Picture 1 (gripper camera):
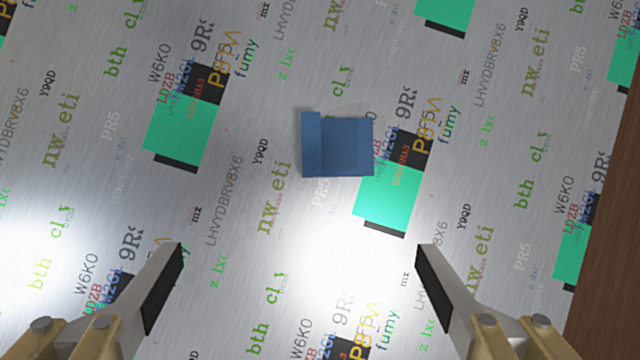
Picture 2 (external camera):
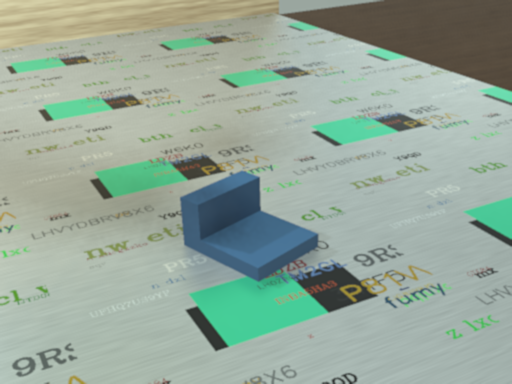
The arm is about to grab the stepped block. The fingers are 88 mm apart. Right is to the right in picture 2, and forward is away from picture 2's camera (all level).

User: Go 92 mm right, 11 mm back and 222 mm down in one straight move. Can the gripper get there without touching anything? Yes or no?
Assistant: No
